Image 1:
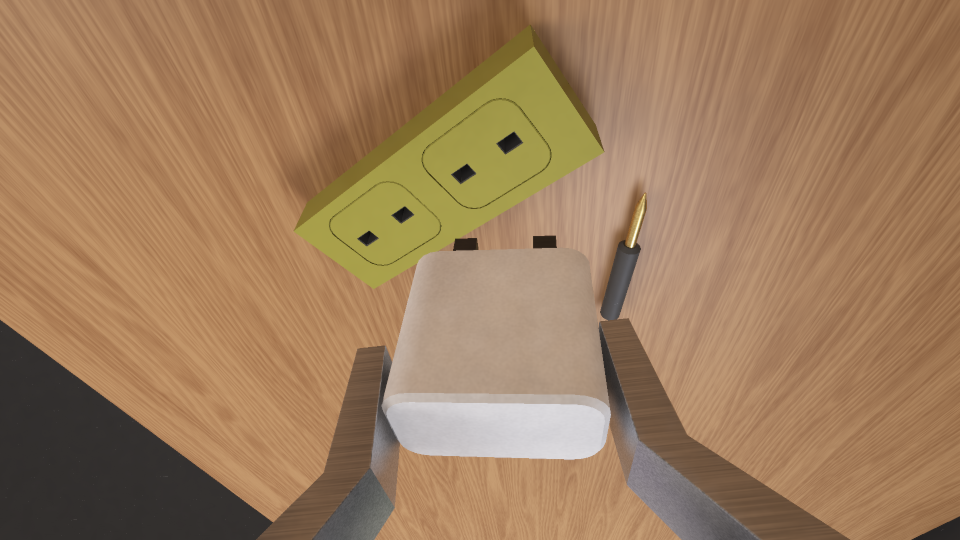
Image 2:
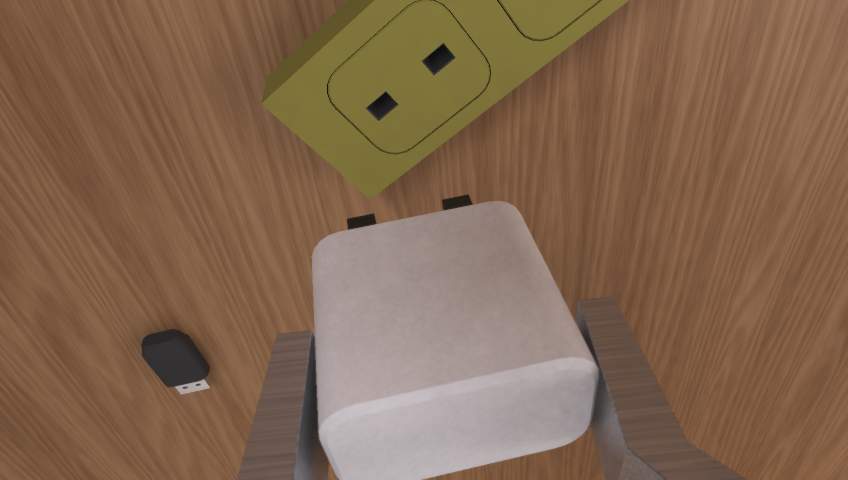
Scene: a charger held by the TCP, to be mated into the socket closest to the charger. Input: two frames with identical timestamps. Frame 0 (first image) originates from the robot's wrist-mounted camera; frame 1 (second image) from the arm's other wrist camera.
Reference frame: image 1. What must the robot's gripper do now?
Tilt the charger's rear end 3° right, pivoting on its tip. Twist it 32° counterclockwise, as seen from its rear end. Shift the charger 6.3 mm left and 7.0 mm to the far side. Then slide it straight in.
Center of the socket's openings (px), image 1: [486, 159]
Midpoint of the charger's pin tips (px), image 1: [505, 241]
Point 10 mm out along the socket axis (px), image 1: [485, 173]
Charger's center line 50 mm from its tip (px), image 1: [496, 399]
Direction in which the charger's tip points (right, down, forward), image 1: [0.07, -0.70, 0.71]
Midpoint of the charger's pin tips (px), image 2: [408, 211]
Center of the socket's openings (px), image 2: [409, 83]
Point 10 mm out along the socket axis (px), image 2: [413, 97]
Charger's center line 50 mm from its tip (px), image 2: [456, 394]
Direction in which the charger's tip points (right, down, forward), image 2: [-0.18, -0.63, 0.75]
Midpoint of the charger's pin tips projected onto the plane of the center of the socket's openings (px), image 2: [390, 106]
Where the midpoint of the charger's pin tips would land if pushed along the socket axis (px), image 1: [502, 142]
